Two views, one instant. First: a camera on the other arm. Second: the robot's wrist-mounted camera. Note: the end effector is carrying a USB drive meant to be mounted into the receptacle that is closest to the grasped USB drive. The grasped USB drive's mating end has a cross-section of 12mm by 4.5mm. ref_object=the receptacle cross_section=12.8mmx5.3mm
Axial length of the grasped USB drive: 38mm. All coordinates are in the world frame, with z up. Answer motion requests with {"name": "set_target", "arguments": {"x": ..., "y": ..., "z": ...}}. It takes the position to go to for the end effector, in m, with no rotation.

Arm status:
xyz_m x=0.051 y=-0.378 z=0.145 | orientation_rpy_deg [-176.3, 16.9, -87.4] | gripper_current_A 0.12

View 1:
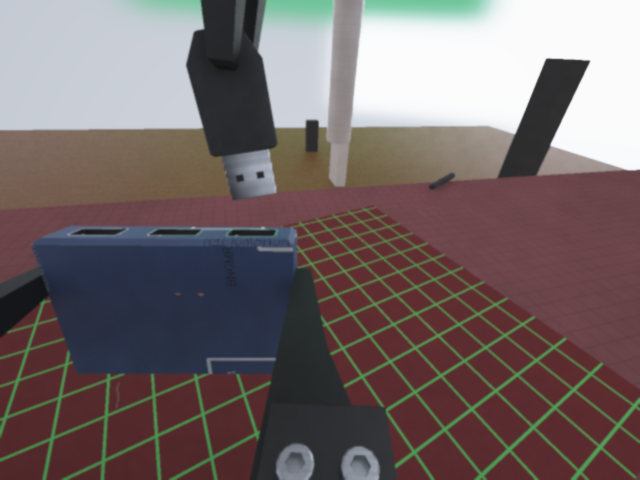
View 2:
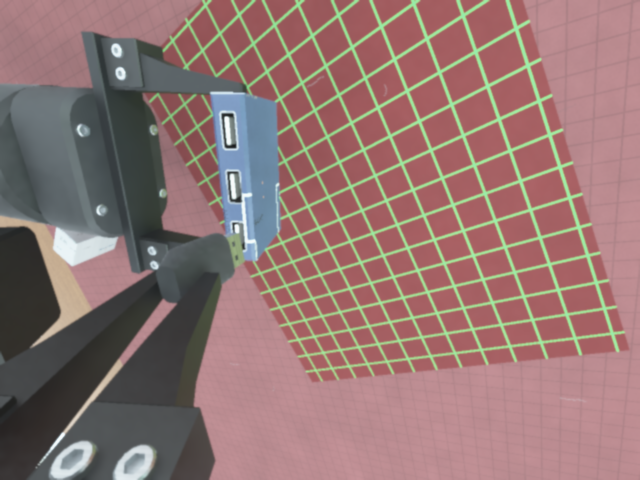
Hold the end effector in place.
{"name": "set_target", "arguments": {"x": 0.051, "y": -0.378, "z": 0.145}}
